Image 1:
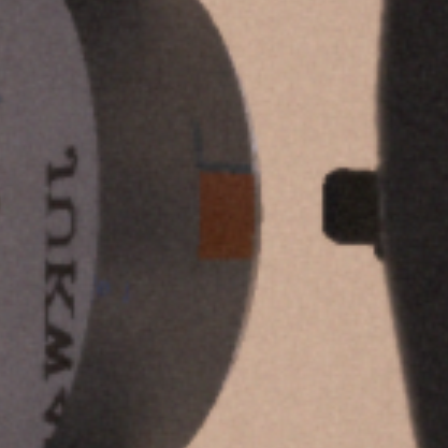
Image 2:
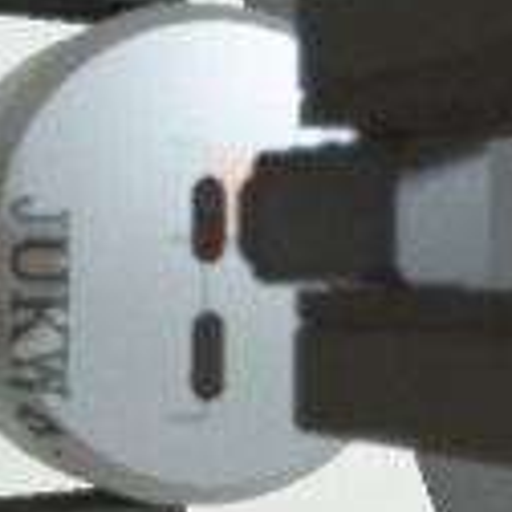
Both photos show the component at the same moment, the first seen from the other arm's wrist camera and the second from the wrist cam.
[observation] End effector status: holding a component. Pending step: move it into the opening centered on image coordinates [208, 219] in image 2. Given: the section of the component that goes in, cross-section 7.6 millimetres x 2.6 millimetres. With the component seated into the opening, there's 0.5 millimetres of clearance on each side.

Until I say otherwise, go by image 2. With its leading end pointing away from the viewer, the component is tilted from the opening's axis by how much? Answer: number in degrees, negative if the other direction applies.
0
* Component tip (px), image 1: (329, 205)

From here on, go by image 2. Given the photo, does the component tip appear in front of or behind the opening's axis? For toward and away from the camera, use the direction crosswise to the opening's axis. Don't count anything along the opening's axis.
In front

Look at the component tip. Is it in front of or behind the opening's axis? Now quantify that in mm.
4.8 mm in front
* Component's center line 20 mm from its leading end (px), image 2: (364, 213)
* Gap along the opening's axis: 18.8 mm
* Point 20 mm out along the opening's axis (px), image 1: (310, 200)
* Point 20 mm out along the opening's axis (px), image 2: (304, 211)
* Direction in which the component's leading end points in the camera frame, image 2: [-0.57, 0.03, 0.82]
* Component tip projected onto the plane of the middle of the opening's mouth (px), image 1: (164, 197)
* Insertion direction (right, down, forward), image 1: [-0.90, -0.03, -0.43]
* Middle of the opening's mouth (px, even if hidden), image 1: (139, 191)
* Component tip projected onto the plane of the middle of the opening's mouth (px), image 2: (161, 227)
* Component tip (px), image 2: (247, 220)

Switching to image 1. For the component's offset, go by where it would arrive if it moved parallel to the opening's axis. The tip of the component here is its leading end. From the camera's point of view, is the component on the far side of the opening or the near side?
The near side

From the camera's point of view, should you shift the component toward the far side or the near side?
The far side
